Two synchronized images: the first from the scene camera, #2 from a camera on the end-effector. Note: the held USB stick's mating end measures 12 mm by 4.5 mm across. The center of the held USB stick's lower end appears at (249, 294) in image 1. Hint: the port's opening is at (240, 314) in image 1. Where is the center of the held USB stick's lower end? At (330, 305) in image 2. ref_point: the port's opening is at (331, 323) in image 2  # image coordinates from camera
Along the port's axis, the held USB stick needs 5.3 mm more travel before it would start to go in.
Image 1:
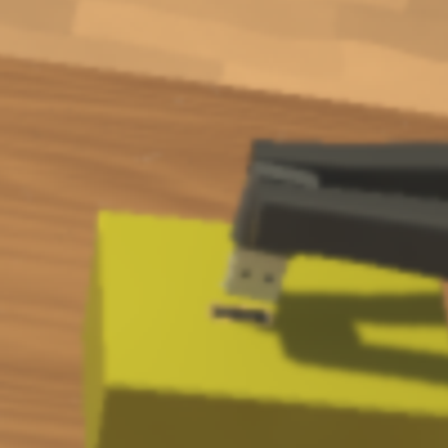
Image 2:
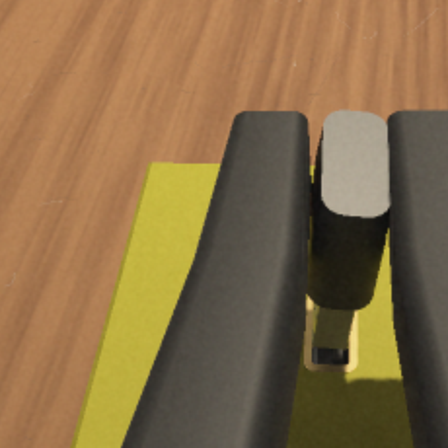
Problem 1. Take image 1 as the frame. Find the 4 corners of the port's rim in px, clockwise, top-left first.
(212, 305), (267, 310), (268, 322), (213, 317)
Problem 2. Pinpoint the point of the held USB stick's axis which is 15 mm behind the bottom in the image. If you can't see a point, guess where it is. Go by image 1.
(267, 234)
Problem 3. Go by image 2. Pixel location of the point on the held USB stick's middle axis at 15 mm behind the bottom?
(342, 238)
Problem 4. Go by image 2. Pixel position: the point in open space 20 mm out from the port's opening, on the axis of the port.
(327, 219)
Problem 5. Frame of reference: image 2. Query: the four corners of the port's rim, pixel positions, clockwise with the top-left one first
(315, 285), (350, 286), (349, 365), (311, 364)
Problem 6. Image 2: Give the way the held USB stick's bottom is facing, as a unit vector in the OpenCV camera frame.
[-0.05, 0.75, 0.65]
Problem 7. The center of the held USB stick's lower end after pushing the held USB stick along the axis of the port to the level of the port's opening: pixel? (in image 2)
(331, 331)
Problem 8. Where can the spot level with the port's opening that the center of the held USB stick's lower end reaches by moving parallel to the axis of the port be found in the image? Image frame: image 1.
(245, 314)
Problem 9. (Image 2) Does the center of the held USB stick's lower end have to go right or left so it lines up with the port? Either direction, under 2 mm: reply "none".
none
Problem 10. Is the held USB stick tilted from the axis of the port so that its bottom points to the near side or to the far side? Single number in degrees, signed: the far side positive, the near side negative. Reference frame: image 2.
7.8
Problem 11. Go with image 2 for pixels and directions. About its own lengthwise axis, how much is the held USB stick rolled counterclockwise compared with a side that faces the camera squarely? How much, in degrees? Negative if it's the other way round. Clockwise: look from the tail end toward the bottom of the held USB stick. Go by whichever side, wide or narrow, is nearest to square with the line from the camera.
8.2
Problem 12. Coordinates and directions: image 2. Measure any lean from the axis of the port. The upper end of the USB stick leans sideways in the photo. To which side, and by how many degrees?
Right, 6.5°
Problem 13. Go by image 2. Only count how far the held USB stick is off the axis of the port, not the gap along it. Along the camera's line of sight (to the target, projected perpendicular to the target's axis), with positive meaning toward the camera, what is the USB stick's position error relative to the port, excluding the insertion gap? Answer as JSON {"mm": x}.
{"mm": 1}
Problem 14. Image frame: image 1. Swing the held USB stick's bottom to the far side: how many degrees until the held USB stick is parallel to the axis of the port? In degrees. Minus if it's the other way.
8.1
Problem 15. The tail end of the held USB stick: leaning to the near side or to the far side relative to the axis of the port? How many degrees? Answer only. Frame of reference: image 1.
Far side, 8.1°
